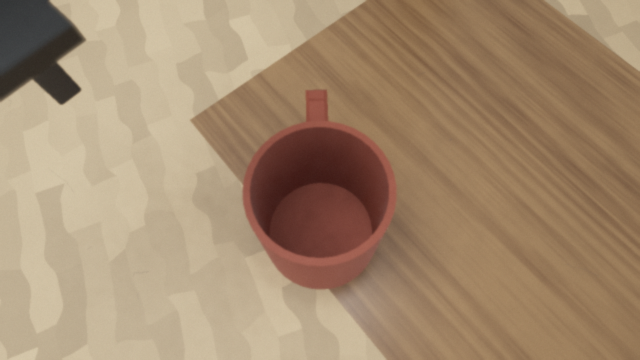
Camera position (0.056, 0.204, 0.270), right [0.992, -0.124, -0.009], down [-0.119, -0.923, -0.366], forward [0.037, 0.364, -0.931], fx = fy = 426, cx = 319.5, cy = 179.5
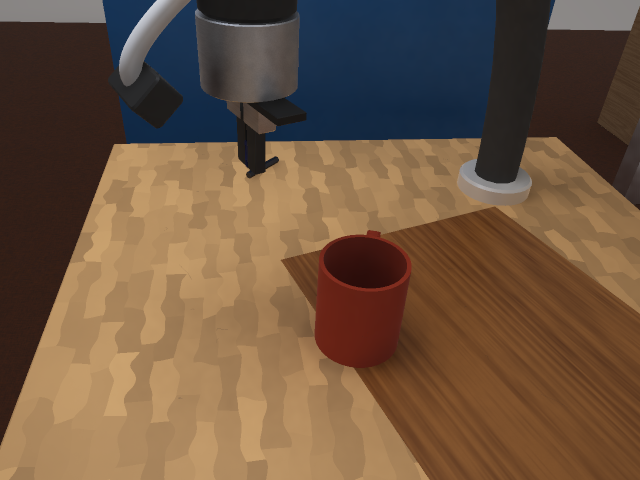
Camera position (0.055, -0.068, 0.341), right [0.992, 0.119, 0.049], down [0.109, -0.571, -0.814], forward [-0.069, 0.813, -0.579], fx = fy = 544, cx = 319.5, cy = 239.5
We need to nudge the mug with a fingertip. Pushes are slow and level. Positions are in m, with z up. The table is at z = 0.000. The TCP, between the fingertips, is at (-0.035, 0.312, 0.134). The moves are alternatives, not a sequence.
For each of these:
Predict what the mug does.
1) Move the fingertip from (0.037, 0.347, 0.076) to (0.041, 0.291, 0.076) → It slides, and turns counterclockwise by about 25° (seen from above).
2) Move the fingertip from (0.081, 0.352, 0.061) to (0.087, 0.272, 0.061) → It slides, and turns clockwise by about 30° (seen from above).
